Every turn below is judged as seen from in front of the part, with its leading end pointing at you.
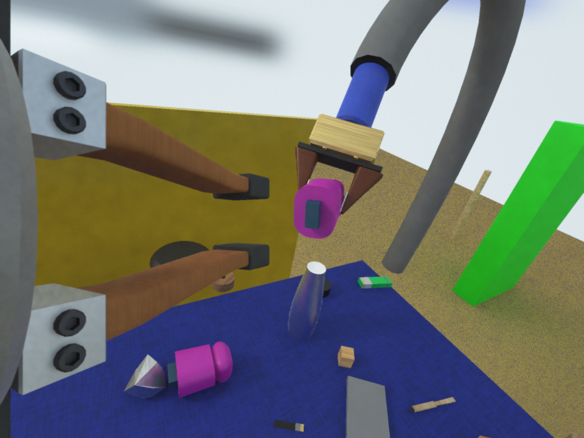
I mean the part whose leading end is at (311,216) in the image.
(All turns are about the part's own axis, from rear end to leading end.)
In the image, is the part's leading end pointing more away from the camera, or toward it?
Toward
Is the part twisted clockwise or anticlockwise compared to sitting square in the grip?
Anticlockwise
